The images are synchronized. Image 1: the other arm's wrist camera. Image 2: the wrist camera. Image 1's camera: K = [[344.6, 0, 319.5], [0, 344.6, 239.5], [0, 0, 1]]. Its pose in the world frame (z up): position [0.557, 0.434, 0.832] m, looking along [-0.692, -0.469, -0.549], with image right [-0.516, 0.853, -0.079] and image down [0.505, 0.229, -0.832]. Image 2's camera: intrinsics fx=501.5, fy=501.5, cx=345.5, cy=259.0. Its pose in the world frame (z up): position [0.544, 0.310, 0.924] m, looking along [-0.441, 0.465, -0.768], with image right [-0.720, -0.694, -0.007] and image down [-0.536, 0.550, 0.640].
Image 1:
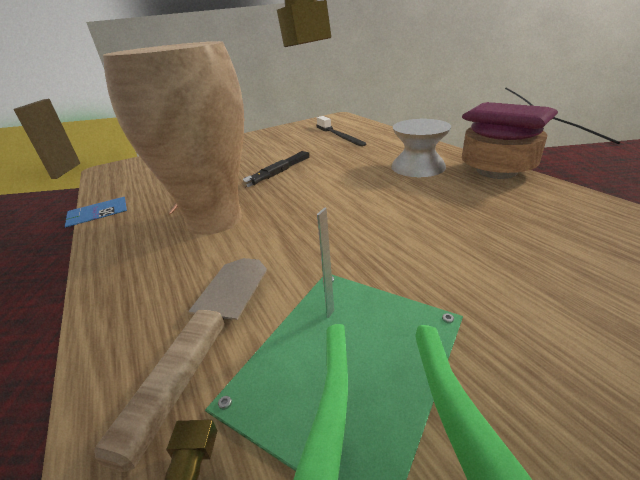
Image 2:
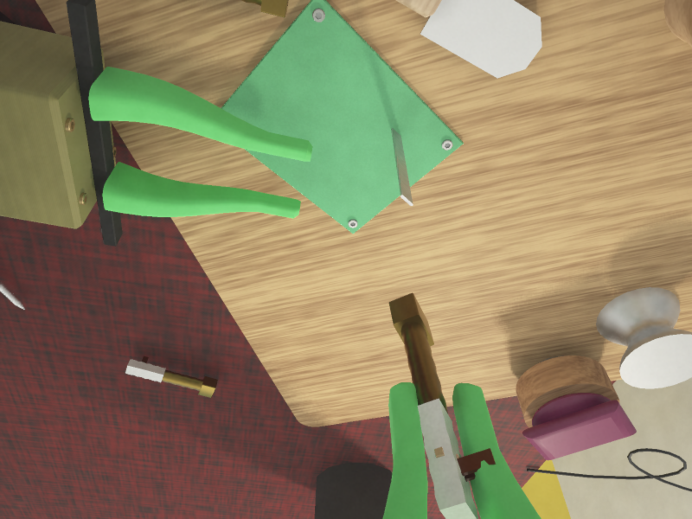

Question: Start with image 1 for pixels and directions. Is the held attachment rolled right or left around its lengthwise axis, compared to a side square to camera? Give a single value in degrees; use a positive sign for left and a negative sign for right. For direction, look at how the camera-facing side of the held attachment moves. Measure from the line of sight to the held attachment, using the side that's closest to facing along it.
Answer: -36
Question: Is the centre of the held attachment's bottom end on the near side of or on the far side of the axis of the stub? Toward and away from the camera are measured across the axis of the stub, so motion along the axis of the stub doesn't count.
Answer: near side
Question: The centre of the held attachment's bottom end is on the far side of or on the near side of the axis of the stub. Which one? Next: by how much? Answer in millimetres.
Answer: 4.6 mm to the near side
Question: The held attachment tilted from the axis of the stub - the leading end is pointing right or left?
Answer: right
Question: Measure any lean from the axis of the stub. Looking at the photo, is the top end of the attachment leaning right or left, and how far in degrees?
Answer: Left, 5°
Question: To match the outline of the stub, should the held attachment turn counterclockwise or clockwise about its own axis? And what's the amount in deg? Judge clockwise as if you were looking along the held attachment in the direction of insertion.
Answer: 21° counterclockwise
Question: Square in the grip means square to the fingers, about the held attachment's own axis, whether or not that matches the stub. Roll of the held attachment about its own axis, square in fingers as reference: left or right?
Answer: right
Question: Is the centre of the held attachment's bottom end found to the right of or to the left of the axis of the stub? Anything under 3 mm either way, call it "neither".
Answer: neither
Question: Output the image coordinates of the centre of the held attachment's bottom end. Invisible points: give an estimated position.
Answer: [307, 42]
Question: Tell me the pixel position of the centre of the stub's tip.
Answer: [321, 211]
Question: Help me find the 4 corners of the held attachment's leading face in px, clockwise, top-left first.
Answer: [283, 47], [317, 40], [332, 37], [297, 45]
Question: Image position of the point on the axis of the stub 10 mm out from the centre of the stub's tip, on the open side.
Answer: [319, 187]
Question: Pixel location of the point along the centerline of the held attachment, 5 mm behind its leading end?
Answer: [304, 22]
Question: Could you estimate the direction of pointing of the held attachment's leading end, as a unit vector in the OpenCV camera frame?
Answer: [0.17, 0.85, 0.50]
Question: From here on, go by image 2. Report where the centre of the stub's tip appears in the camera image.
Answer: [406, 200]
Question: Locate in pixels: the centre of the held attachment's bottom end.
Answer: [408, 311]
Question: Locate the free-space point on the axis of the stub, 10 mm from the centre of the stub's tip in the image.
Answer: [409, 216]
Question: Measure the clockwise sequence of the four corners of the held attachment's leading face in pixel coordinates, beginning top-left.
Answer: [388, 301], [412, 291], [428, 321], [404, 330]
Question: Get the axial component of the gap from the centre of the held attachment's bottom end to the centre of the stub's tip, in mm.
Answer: 57.8
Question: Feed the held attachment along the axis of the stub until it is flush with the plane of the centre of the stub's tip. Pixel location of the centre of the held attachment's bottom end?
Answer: [394, 199]
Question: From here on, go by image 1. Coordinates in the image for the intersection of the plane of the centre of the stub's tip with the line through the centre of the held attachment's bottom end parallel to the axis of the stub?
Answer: [322, 216]
